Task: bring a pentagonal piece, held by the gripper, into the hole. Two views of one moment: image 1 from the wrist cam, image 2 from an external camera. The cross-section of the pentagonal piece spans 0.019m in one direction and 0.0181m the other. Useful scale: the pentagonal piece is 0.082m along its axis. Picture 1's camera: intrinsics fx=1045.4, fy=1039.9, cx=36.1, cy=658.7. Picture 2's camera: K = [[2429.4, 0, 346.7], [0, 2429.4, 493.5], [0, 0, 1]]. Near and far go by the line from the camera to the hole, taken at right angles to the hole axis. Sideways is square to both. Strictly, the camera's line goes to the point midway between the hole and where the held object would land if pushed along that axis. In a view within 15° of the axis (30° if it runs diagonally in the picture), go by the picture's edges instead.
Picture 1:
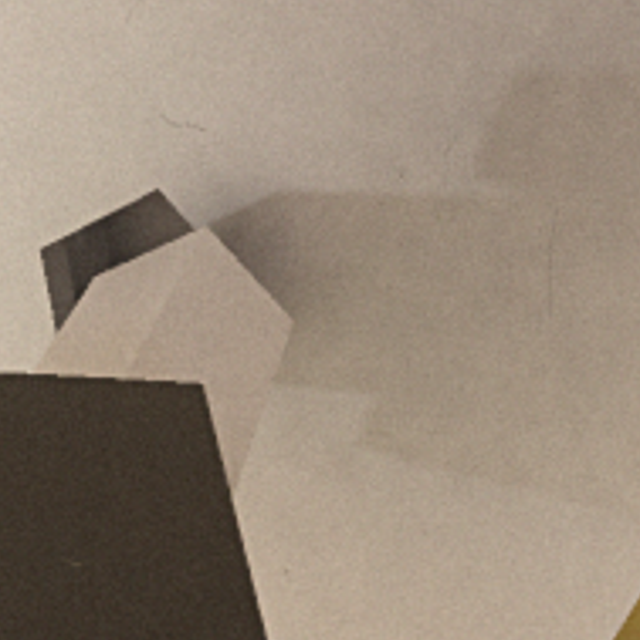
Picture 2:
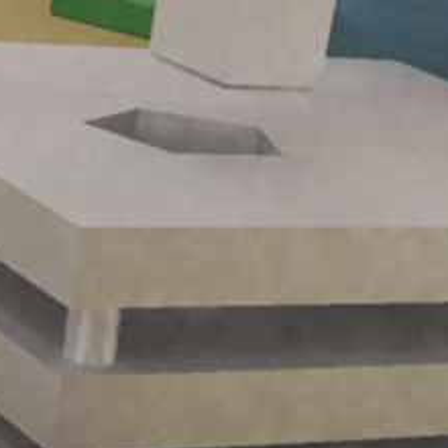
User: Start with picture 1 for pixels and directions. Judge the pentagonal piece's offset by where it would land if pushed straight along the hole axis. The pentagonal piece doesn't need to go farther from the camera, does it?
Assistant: Yes, it does.
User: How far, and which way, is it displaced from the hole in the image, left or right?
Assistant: 5.2 mm right
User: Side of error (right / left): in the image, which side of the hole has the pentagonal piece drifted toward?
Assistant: Right
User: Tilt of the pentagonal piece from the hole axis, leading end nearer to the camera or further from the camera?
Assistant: nearer
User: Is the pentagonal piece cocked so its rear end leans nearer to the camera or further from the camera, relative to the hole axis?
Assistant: further
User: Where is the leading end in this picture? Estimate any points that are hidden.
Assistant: [189, 324]
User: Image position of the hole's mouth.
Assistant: [138, 306]
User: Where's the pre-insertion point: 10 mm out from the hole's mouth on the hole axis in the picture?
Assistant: [113, 344]
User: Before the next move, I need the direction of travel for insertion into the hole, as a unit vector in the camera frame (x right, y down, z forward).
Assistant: [0.31, -0.61, 0.73]
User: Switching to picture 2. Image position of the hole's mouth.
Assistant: [187, 133]
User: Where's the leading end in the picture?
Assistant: [235, 70]
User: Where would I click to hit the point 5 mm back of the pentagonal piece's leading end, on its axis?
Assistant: [243, 26]
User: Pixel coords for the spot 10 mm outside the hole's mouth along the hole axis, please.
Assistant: [199, 42]
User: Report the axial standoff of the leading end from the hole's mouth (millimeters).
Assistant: 6.7
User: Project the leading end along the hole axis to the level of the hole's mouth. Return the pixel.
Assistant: [227, 129]
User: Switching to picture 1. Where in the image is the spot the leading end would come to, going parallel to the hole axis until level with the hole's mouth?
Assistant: [202, 299]
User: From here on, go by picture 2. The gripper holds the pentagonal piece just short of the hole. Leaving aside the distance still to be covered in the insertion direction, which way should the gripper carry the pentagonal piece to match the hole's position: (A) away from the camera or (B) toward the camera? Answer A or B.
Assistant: B
